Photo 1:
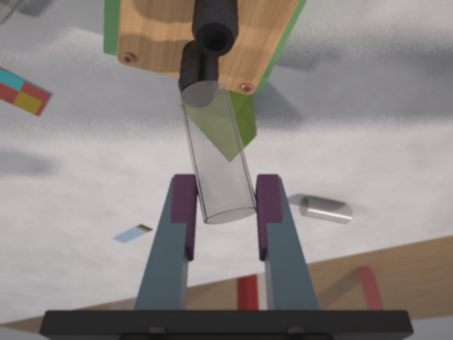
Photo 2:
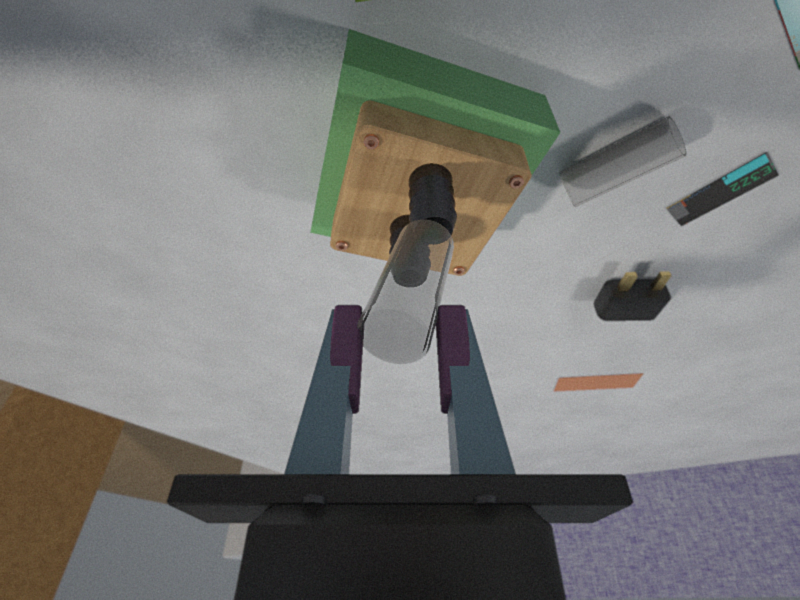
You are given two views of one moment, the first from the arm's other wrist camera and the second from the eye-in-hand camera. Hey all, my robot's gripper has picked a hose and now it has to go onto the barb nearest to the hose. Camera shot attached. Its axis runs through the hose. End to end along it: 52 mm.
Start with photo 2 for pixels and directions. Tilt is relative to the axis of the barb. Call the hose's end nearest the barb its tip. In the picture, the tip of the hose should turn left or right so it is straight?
left

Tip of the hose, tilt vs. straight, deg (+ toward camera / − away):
-18.1°

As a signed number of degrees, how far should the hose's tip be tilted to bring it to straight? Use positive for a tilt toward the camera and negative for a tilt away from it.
+18.1°

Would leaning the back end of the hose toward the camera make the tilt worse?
Yes

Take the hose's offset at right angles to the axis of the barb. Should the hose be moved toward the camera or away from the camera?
toward the camera

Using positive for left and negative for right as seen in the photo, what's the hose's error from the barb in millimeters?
+3.2 mm
